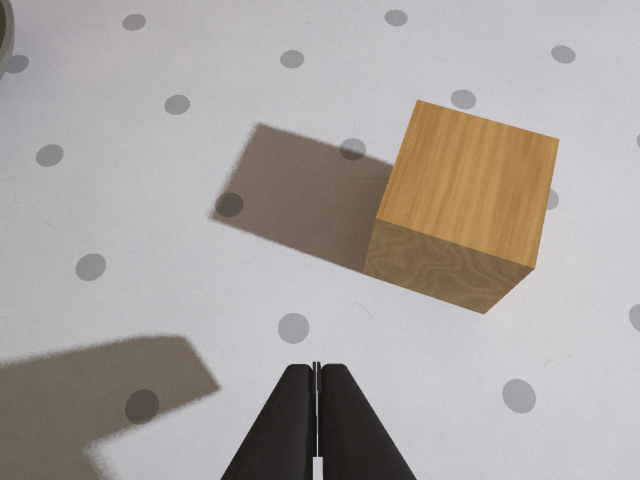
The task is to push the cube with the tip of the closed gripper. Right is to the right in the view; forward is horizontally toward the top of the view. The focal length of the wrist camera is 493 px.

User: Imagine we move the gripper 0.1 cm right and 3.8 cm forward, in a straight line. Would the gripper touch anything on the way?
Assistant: No.

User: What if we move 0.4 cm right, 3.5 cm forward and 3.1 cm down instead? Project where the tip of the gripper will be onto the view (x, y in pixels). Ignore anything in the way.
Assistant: (327, 299)

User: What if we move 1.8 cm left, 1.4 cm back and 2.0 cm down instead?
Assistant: (251, 453)

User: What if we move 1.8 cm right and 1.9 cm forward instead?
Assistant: (384, 319)

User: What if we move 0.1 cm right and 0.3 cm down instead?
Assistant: (319, 392)

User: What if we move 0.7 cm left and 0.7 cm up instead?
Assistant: (288, 387)

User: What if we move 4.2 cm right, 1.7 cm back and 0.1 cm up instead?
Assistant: (492, 464)

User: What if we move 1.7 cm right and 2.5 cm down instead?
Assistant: (372, 402)
